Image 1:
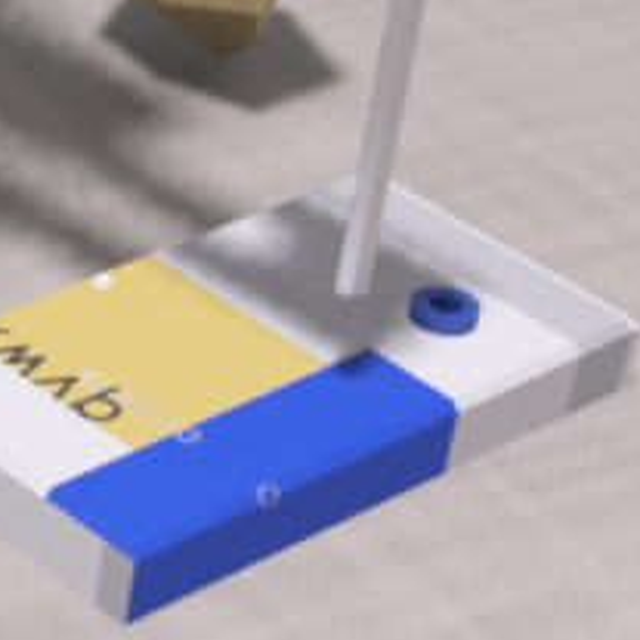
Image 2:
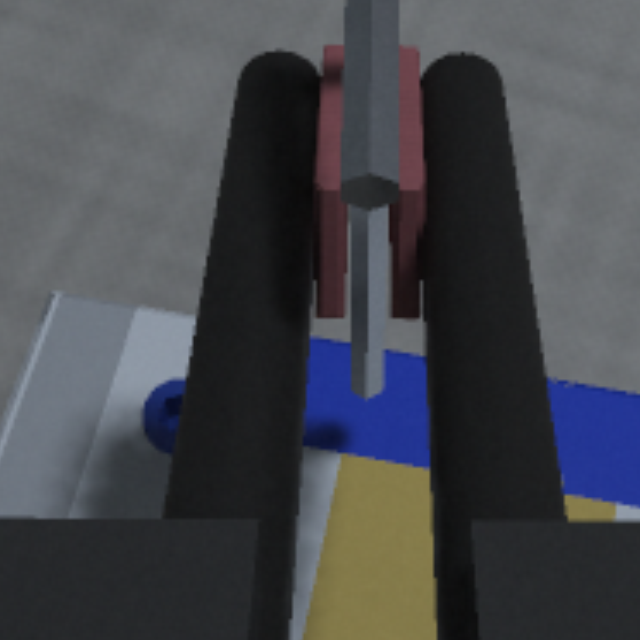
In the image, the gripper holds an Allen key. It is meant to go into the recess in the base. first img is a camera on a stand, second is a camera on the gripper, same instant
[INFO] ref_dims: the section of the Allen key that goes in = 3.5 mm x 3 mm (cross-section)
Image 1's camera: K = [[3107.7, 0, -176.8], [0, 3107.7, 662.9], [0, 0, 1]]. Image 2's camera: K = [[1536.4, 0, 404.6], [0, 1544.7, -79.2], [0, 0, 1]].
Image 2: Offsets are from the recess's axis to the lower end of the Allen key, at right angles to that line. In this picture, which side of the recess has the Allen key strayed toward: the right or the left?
It has strayed toward the right.
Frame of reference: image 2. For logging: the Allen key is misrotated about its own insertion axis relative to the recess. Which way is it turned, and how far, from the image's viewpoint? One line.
counterclockwise 10 degrees
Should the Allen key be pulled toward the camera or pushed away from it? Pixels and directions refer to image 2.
pushed
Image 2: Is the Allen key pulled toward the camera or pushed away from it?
pulled
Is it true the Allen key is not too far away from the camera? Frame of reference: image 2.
Yes
